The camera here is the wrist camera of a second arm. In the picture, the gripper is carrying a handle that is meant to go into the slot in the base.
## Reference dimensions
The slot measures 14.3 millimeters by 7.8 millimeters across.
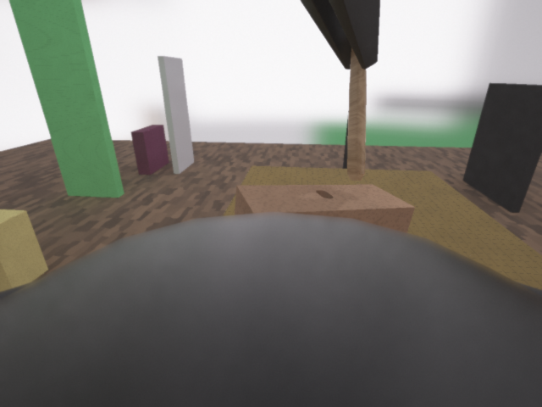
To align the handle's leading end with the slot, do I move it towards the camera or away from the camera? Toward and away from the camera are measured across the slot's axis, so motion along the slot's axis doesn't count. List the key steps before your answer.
Leading end at [355, 180], slot at [324, 194]
Gap along the axis ≈ 9.9 mm
Pushed straight in, it lands at [352, 195]
Its miss has a component of 4.4 px away from the camera
Scale that way ≈ 0.51 px/mm
Offset = 4.4 / 0.51 = 8.6 mm
So: Towards

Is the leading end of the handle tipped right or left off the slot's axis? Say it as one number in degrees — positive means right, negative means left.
+10

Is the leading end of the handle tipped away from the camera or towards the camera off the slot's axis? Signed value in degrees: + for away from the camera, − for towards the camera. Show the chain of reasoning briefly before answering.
If it were straight, the handle would be seen about 75° from end-on
It's seen about 88° from end-on
Its rear end leans 88 - 75 = 13° away from the camera, so its leading end points towards the camera
So: -13

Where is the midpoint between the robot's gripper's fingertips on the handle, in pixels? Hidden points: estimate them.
[360, 66]

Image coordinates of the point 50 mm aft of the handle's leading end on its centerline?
[357, 97]

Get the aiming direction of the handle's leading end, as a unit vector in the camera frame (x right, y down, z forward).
[0.00, 1.00, 0.07]

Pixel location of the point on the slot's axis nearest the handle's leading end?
[327, 178]
